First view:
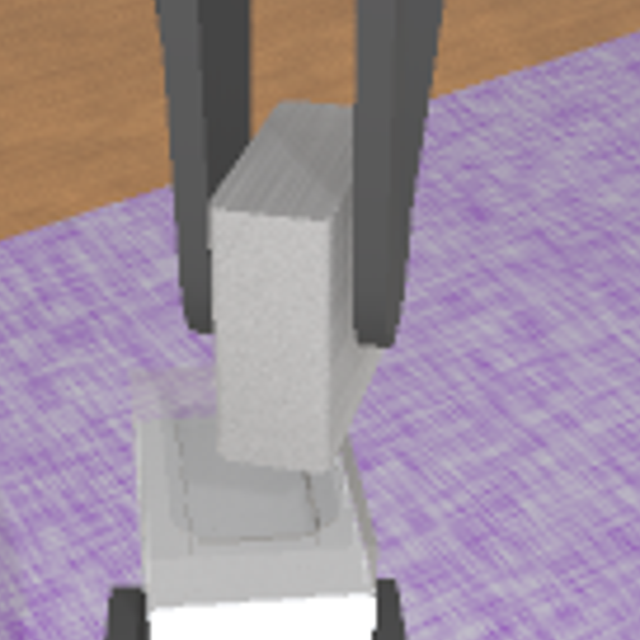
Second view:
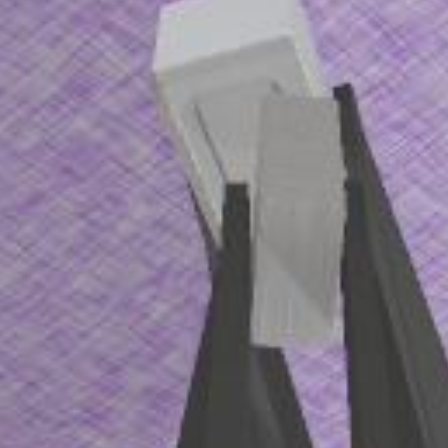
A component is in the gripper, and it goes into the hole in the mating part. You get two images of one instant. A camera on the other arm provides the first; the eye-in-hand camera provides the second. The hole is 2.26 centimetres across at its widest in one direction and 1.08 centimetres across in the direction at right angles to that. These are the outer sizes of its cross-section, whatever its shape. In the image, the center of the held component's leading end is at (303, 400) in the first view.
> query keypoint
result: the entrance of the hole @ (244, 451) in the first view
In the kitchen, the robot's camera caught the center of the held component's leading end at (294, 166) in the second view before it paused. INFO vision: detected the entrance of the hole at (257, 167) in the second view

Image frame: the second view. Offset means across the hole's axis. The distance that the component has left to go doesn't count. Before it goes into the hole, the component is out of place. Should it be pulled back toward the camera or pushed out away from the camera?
Pushed out

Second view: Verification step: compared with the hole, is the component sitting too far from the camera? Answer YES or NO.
NO

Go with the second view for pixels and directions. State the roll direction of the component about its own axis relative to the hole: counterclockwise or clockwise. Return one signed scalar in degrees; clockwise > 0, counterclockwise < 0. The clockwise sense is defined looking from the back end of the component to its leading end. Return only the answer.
22

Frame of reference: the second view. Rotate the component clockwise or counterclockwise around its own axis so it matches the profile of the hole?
counterclockwise

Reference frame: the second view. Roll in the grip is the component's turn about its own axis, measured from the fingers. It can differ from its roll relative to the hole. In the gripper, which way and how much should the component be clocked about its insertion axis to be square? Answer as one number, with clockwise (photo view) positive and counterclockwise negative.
-5°

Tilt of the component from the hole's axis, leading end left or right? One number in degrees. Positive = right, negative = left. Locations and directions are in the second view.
0

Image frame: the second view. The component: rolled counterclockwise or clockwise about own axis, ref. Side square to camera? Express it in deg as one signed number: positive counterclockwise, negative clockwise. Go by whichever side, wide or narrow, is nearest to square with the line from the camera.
-5

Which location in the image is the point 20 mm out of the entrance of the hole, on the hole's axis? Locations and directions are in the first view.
(240, 241)

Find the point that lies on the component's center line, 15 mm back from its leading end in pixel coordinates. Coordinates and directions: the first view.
(303, 242)

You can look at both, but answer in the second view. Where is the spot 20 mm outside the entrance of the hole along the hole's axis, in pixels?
(256, 260)

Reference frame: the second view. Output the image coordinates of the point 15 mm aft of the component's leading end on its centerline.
(295, 237)

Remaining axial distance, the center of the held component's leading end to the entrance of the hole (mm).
4.0 mm

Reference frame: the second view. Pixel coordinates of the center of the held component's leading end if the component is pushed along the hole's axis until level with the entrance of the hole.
(293, 149)

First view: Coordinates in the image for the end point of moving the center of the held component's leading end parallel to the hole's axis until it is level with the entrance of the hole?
(303, 440)

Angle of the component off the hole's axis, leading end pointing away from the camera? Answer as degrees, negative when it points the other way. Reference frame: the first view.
1
